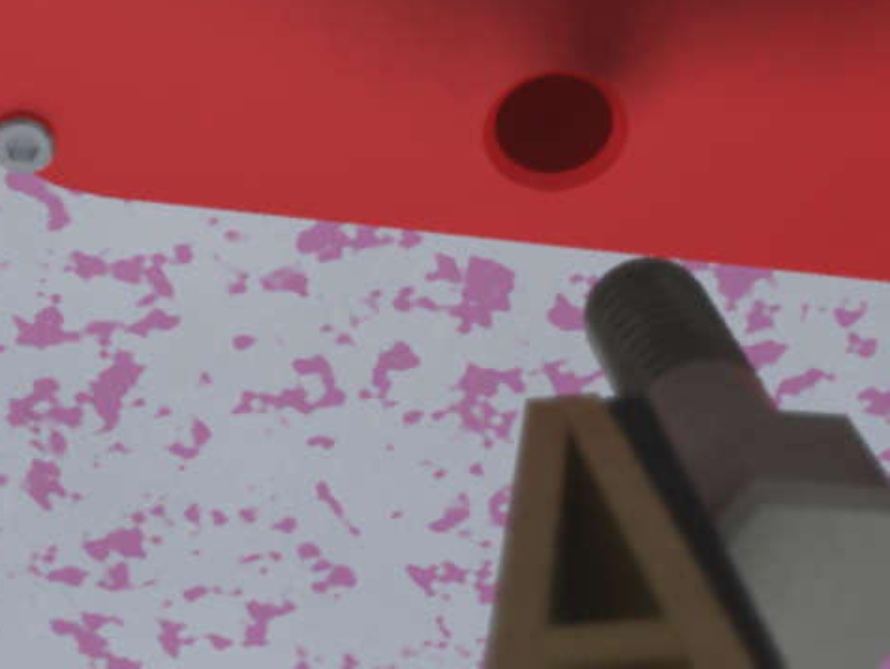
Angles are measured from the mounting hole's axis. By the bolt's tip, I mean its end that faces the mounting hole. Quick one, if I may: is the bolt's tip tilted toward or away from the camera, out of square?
Away
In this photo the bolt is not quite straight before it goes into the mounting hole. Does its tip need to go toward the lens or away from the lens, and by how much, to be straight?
Toward the lens, 8°
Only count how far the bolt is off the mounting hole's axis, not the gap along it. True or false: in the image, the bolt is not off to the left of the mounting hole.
True
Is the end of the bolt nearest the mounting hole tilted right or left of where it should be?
left
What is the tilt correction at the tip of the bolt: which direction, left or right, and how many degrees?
Right, 7°
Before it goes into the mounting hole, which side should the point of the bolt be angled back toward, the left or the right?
It should be angled back toward the right.
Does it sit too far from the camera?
No.
